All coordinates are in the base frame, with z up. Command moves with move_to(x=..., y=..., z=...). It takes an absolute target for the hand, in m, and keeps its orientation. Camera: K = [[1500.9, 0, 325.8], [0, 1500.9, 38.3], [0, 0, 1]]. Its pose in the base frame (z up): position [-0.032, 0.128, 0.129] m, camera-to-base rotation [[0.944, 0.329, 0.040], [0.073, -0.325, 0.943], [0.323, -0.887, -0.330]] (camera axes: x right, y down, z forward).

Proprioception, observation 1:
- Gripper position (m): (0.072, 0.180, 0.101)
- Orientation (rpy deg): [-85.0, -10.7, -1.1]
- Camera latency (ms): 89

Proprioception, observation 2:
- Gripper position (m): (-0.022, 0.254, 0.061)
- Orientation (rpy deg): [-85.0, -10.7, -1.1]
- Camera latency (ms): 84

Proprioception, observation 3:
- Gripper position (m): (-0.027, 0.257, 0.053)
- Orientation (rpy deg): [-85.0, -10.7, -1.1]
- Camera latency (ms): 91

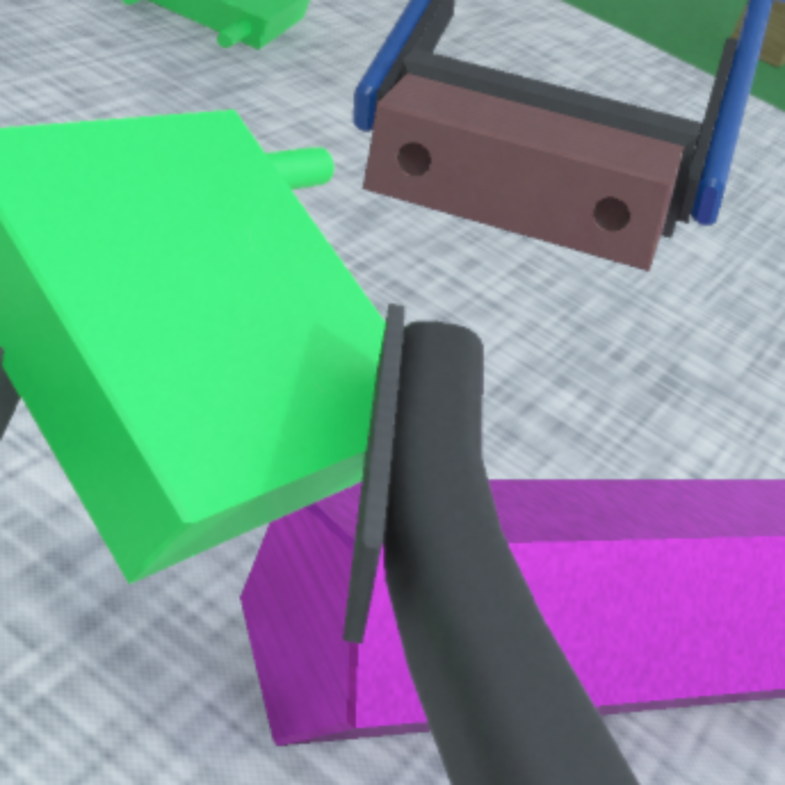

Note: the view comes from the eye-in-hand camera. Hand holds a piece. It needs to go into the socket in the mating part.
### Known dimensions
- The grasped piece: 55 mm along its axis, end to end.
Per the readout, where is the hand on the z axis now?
0.053
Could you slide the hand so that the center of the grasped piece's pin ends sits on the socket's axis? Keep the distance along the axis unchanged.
move_to(x=-0.021, y=0.255, z=0.049)
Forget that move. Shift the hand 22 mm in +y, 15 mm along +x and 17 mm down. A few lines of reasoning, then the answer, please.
Now at (-0.027, 0.257, 0.053)
Move by (0.015, 0.022, -0.017)
x: -0.027 + 0.015 = -0.012
y: 0.257 + 0.022 = 0.279
z: 0.053 - 0.017 = 0.036
Final answer: move_to(x=-0.012, y=0.279, z=0.036)
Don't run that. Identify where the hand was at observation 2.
(-0.022, 0.254, 0.061)
